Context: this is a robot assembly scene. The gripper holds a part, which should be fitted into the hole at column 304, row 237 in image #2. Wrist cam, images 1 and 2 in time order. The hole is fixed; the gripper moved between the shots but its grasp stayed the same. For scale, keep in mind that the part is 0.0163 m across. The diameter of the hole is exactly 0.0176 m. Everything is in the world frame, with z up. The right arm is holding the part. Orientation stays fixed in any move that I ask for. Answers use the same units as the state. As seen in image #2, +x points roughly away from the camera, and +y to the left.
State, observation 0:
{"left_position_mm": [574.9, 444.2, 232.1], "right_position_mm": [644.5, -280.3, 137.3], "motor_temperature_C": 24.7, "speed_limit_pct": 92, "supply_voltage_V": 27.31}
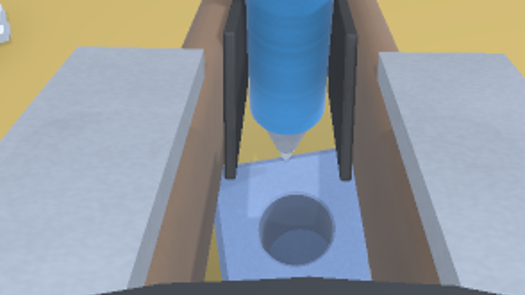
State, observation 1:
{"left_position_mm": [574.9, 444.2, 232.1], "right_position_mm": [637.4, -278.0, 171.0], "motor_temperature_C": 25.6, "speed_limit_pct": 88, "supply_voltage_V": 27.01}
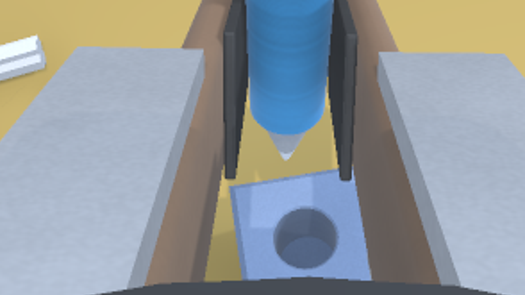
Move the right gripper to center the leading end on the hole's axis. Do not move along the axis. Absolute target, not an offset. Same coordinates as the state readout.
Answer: [627.6, -279.7, 171.0]
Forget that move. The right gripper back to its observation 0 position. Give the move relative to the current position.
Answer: [7.1, -2.3, -33.7]
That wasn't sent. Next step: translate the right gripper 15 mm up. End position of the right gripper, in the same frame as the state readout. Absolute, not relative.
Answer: [637.4, -278.0, 186.0]
